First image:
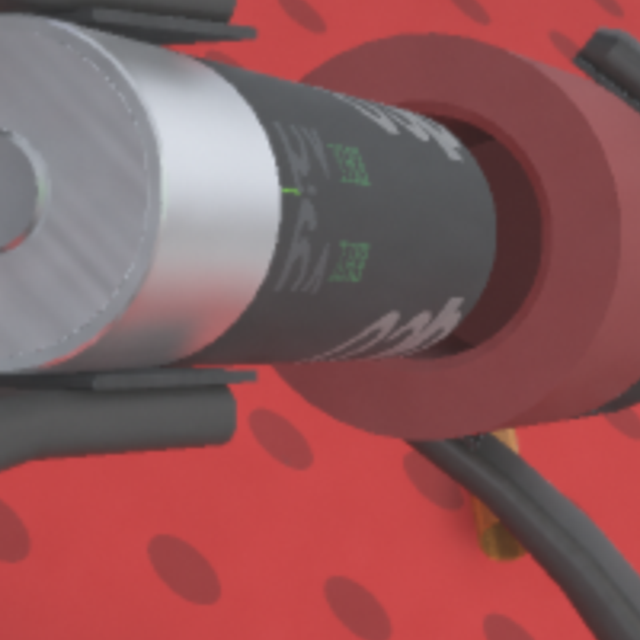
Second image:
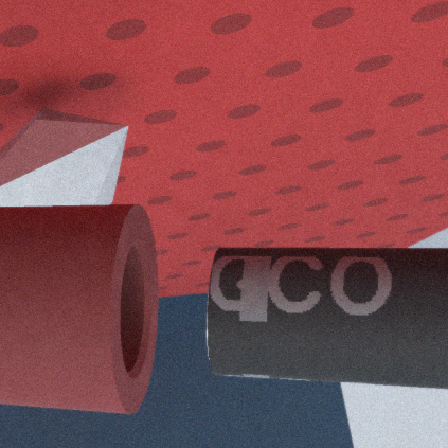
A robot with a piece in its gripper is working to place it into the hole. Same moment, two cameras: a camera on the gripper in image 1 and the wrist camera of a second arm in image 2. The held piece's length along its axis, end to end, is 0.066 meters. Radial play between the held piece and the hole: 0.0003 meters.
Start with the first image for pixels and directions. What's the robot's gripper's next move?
It's lined up and straight, so slide it straight in.
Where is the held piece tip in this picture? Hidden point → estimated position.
(374, 233)
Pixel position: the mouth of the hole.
(418, 236)
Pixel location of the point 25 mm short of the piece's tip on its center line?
(260, 221)
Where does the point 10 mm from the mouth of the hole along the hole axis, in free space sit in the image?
(380, 232)
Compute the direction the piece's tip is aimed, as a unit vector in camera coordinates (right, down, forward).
[0.38, 0.02, 0.93]
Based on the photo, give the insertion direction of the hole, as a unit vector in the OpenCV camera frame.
[0.38, 0.02, 0.93]
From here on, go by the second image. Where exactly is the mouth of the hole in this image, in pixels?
(136, 309)
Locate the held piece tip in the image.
(215, 311)
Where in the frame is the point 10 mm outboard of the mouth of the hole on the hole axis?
(206, 311)
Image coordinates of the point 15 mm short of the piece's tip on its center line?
(329, 314)
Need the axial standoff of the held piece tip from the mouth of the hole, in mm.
11.3
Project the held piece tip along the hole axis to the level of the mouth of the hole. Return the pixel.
(136, 308)
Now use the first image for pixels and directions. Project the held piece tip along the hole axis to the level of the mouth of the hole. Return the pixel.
(418, 237)
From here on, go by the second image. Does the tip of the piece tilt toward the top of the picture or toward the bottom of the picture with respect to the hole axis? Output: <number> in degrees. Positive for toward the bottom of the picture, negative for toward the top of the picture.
0
